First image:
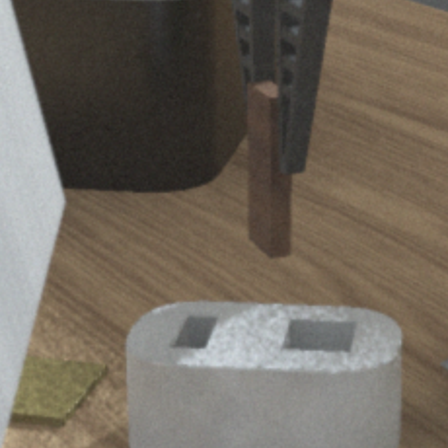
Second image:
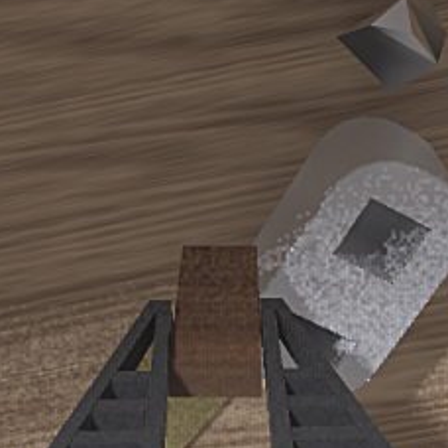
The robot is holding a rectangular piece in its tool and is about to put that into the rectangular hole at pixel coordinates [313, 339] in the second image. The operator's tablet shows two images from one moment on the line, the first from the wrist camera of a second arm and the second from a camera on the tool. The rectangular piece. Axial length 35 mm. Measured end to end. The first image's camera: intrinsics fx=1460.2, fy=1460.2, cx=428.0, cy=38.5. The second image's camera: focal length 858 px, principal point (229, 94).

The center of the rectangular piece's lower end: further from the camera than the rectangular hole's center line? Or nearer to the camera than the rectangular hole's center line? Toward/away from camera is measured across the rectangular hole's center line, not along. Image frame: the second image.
Nearer
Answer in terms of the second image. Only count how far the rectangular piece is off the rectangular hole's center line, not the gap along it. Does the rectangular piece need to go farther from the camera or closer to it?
Farther from the camera, by 24 mm.
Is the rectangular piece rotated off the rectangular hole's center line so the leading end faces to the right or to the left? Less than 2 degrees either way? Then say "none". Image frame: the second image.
none
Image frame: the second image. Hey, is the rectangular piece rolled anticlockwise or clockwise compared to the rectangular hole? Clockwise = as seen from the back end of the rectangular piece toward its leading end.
Anticlockwise
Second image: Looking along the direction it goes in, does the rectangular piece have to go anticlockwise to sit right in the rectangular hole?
No
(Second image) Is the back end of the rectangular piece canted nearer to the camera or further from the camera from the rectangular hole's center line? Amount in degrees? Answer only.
1 degree nearer
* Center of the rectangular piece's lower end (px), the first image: (269, 247)
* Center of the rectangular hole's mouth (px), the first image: (196, 330)
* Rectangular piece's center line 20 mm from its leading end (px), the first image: (269, 157)
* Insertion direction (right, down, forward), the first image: [-0.02, 0.97, 0.25]
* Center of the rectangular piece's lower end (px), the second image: (219, 257)
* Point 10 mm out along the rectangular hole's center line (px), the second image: (319, 372)
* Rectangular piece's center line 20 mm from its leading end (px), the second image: (217, 321)
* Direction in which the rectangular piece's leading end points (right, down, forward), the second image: [0.01, -0.32, 0.95]
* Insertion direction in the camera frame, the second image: [-0.02, -0.34, 0.94]
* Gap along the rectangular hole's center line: 7 mm
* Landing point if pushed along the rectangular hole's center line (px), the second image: (219, 238)
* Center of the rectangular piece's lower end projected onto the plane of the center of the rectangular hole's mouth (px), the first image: (269, 277)
